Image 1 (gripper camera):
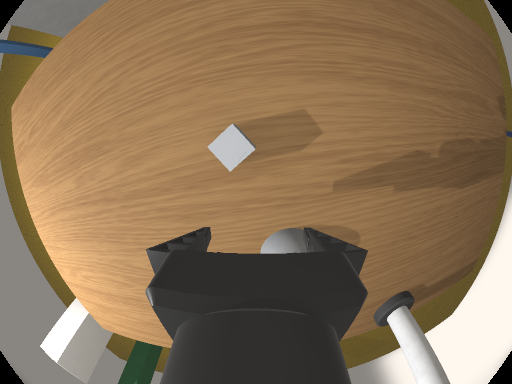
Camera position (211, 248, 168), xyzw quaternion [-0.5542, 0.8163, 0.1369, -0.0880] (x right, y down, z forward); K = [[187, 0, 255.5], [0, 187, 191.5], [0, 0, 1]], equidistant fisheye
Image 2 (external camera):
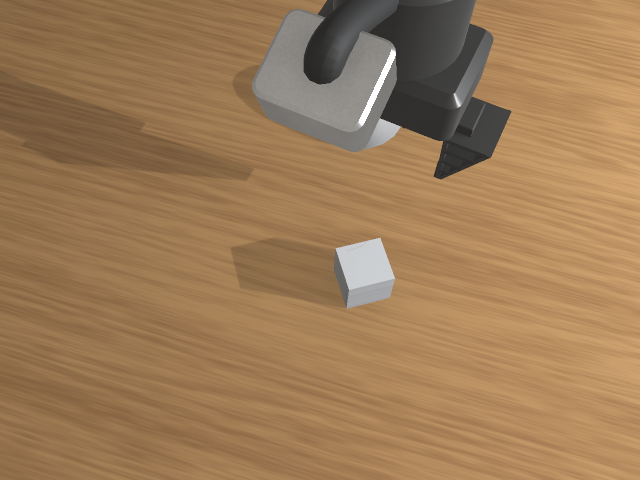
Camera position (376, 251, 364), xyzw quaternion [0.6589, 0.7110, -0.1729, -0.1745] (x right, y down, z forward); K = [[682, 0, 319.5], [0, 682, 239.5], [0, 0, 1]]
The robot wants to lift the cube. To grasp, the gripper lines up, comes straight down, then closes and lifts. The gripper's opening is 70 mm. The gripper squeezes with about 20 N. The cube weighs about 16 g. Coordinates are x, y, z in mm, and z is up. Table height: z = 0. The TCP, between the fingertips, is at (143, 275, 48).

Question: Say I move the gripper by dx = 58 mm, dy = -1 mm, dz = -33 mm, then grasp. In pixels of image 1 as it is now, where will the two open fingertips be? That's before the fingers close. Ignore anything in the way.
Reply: (191, 155) and (274, 154)

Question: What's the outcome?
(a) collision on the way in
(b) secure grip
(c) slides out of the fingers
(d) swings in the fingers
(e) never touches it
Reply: b
